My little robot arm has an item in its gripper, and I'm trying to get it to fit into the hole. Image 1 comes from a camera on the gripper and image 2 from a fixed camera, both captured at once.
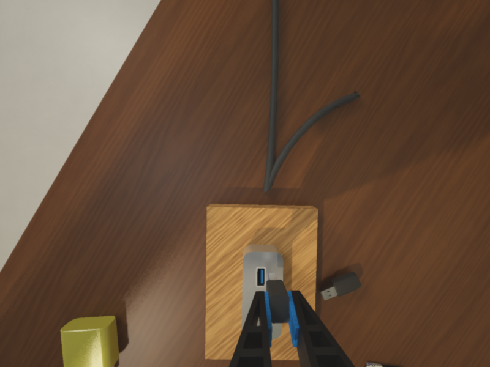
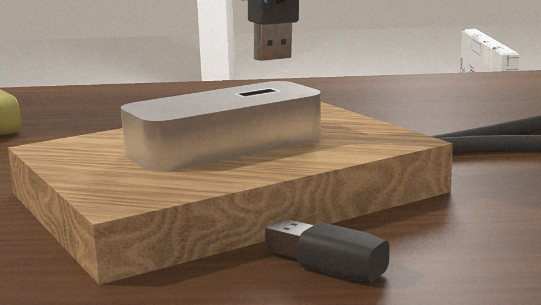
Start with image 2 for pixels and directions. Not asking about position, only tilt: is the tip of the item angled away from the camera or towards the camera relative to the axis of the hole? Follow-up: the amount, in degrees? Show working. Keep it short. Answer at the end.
If it were straight, the item would be seen about 80° from end-on
It's seen about 80° from end-on
Its back end leans 80 - 80 = 0°
So: 0°
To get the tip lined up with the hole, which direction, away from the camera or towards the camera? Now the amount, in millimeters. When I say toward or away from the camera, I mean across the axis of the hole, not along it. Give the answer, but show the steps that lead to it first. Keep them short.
Image 2: tip at x=272, y=58, hole at x=257, y=92
Image 1: tip at x=271, y=282, hole at x=260, y=277
Let g be the gap along the axis, d the offset away from image 2's camera, and s the offset to the right in image 2
s ≈ 5.4 mm
In image 2 it looks 10.7 mm out along the axis: 0.98 g + 0.22 d = 10.7
In image 1 it looks 6.6 mm across the axis (right is positive): -0.78 d + 0.63 s = 6.6
Solving: g = 11.8 mm, d = -4.1 mm
So: away, 4.1 mm
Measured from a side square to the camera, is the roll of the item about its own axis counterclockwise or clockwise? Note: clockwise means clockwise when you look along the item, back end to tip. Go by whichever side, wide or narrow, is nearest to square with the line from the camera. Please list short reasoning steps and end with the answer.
Across its tip, its midline runs from x=256, y=60 to x=288, y=57
Square to the camera, that would run from x=254, y=58 to x=291, y=59
So it's rolled about 33° counterclockwise
So: counterclockwise
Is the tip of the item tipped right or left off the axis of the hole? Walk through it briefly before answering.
Tip at x=272, y=58
10 mm back along its center line: x=273, y=27
If it were straight, that would be at x=271, y=27
The difference has a component of 1.4 px right
At about 3.12 px/mm, that's 1.4 / 3.12 = 0.4 mm
Its back end leans asin(0.4 / 10) = 2° that way, so its tip points left
So: left
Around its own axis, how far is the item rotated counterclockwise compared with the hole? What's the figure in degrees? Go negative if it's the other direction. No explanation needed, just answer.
2
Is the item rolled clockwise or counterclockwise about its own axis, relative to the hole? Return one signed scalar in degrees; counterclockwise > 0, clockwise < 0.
2
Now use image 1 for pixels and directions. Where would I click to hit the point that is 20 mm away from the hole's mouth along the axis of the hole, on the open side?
x=262, y=292
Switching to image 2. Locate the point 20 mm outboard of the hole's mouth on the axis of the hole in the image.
x=255, y=32
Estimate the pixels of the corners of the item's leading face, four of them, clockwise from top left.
x=253, y=59, x=284, y=56, x=291, y=58, x=260, y=61
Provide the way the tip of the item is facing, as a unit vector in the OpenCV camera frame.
[-0.02, 0.96, 0.29]
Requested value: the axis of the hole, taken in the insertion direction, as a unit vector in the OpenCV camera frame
[0.03, 0.96, 0.29]
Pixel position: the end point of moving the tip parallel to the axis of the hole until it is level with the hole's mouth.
x=273, y=94
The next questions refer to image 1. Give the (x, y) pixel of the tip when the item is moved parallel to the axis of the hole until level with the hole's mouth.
x=269, y=273
